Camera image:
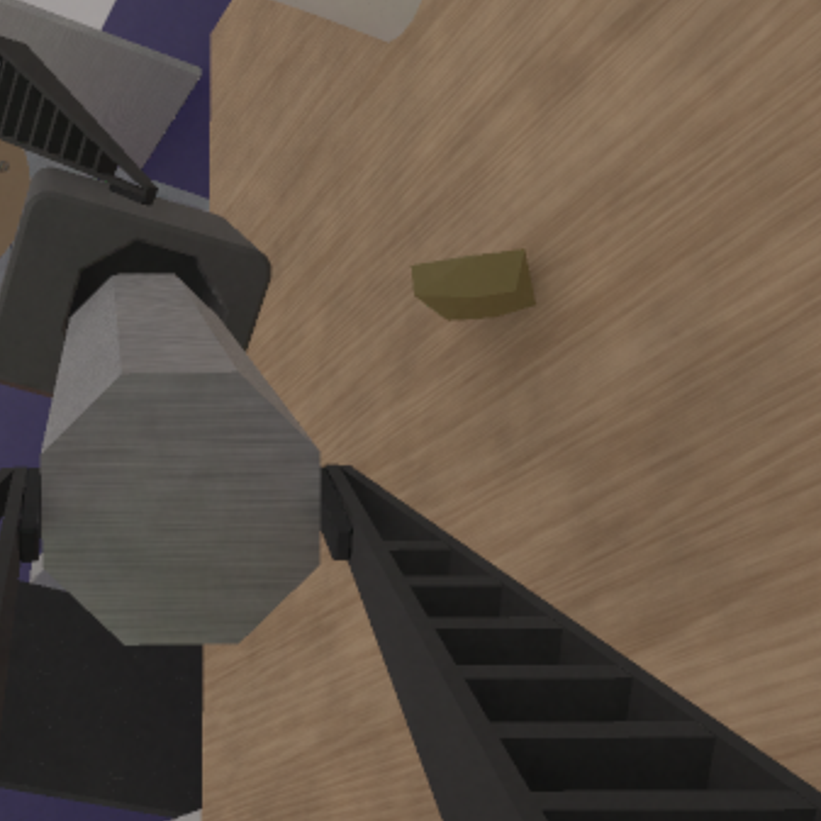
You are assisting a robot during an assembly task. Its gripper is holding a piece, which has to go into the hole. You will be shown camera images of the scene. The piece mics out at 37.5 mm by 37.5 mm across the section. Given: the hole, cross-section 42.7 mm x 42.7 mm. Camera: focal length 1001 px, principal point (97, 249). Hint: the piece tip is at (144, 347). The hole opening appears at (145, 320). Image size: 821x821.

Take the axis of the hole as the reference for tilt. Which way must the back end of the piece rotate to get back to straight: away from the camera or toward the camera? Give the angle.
Away from the camera, 6°
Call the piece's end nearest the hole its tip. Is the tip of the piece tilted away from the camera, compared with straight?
Yes
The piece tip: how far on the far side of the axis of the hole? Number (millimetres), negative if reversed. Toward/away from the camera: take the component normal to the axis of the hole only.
-1.8
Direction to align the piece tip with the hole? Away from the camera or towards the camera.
away
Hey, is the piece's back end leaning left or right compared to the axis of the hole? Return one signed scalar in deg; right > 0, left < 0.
-1
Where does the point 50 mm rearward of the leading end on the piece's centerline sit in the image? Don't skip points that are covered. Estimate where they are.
(154, 392)
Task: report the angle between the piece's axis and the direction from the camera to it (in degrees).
11 deg
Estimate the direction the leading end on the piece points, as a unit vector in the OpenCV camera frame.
[0.01, -0.08, 1.00]
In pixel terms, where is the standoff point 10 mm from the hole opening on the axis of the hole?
(148, 329)
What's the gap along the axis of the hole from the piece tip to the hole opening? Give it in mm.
Can't tell exactly at this size: about 10 to 39 mm. A closer look would settle it.
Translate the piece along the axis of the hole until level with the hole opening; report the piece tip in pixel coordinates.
(134, 317)
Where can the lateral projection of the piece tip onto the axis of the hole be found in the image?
(156, 351)
